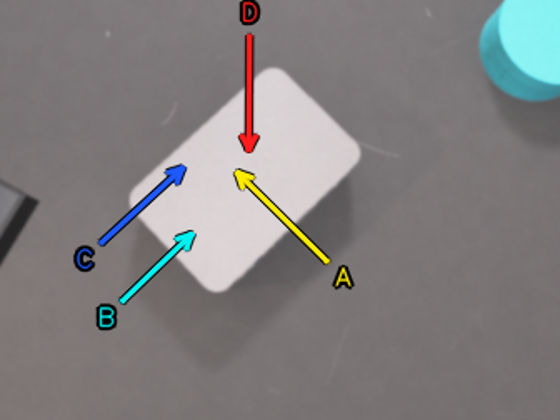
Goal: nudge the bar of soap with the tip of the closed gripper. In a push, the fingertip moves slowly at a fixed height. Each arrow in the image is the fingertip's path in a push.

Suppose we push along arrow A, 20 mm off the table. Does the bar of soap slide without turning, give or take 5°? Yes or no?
Yes
